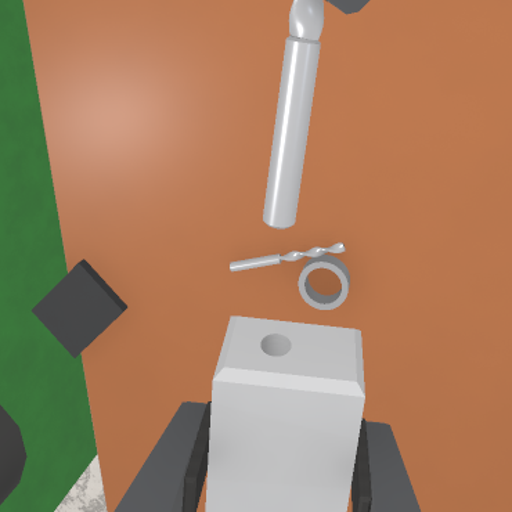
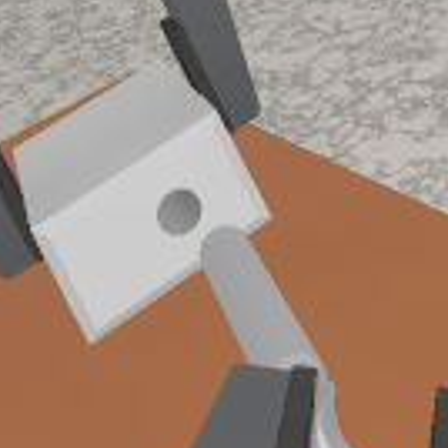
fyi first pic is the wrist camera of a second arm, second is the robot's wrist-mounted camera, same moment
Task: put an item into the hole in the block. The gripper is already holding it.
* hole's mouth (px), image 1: (276, 344)
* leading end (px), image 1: (278, 222)
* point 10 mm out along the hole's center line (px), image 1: (280, 294)
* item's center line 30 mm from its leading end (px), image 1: (305, 26)
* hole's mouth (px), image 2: (179, 212)
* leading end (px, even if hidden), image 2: (223, 249)
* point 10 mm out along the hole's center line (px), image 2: (194, 235)
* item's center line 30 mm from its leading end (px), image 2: (304, 398)
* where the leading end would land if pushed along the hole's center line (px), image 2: (182, 190)
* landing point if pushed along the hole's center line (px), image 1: (266, 352)
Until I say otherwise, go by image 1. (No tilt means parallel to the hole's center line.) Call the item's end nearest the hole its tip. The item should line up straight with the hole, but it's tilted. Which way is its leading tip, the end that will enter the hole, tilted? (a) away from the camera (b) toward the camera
b
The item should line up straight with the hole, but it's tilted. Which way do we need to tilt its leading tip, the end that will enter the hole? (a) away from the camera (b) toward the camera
a
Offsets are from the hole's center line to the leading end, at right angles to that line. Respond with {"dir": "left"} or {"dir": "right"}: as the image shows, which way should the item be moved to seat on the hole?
{"dir": "right"}
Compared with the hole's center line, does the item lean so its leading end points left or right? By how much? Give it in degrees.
left, 2°
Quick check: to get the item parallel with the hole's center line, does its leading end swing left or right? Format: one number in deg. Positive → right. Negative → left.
2
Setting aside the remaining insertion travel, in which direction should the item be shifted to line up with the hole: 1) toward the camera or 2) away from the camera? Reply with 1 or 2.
2
